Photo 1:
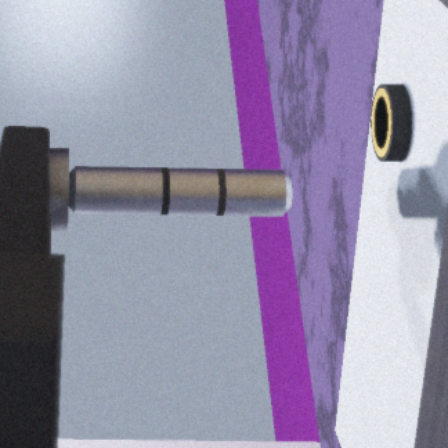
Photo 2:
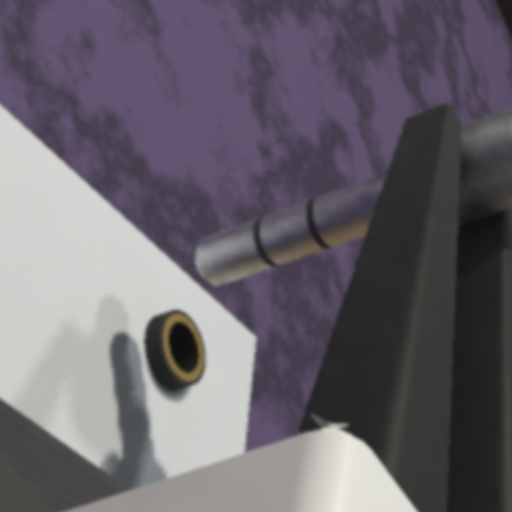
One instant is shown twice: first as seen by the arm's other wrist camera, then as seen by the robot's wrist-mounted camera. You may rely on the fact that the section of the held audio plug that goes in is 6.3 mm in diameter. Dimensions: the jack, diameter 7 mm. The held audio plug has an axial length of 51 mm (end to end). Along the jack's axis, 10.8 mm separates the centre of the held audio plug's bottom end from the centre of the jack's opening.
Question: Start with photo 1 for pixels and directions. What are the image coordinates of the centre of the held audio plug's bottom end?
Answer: (288, 193)
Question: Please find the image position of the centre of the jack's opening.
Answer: (381, 122)
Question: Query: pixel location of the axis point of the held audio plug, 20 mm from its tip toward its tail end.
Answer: (141, 190)
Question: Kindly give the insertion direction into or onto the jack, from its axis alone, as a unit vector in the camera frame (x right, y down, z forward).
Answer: [1.00, 0.02, 0.03]
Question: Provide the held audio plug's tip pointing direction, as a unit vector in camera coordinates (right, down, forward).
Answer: [1.00, 0.02, 0.03]
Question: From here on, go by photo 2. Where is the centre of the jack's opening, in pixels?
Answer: (183, 347)
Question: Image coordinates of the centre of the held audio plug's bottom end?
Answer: (205, 263)
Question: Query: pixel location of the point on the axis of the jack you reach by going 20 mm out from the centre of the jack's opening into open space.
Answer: (314, 304)
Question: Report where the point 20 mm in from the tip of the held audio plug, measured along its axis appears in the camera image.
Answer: (344, 215)
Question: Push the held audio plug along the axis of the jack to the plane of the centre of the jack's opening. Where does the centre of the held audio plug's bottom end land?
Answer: (133, 288)
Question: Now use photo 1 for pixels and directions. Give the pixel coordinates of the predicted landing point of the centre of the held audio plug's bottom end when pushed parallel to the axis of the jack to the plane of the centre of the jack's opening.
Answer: (368, 194)
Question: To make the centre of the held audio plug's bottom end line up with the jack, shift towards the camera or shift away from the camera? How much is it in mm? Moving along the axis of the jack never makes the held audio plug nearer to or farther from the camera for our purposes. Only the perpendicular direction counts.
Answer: 6.6 mm towards
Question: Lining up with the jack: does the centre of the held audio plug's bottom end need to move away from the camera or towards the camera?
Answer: Towards
